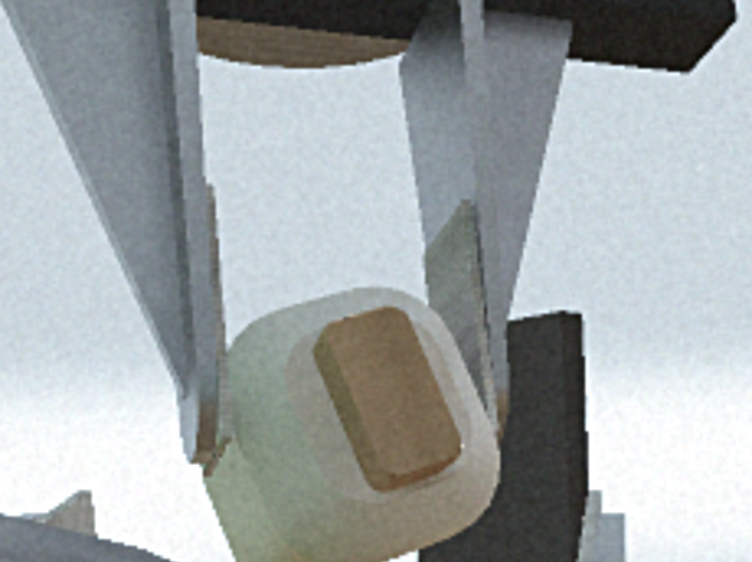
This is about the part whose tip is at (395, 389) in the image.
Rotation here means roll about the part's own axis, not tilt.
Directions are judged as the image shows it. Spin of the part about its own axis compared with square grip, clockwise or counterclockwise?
counterclockwise
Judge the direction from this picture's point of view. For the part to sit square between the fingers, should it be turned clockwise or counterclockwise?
clockwise
